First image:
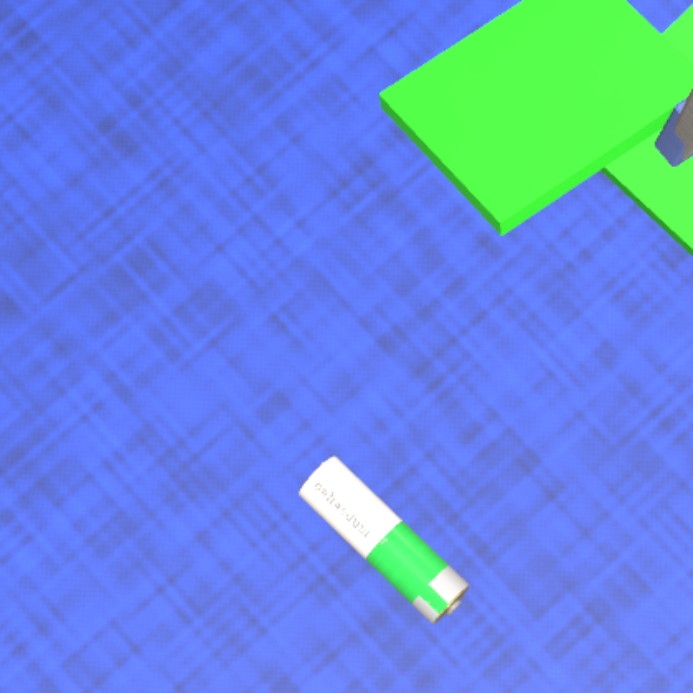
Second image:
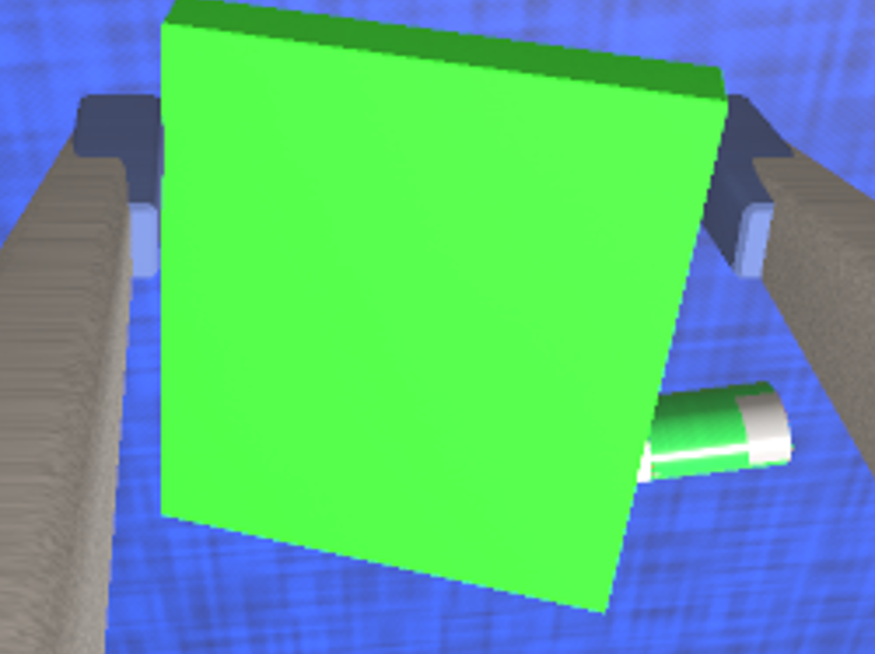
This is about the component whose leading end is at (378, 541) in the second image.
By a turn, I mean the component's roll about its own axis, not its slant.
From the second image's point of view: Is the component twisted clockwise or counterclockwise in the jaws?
clockwise
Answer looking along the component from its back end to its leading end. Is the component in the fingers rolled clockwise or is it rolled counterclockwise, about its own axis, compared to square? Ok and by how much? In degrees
14° clockwise
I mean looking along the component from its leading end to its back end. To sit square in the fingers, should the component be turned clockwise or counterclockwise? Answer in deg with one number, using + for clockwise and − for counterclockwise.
+14
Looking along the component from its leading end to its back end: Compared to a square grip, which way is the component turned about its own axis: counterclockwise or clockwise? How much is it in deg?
14° counterclockwise
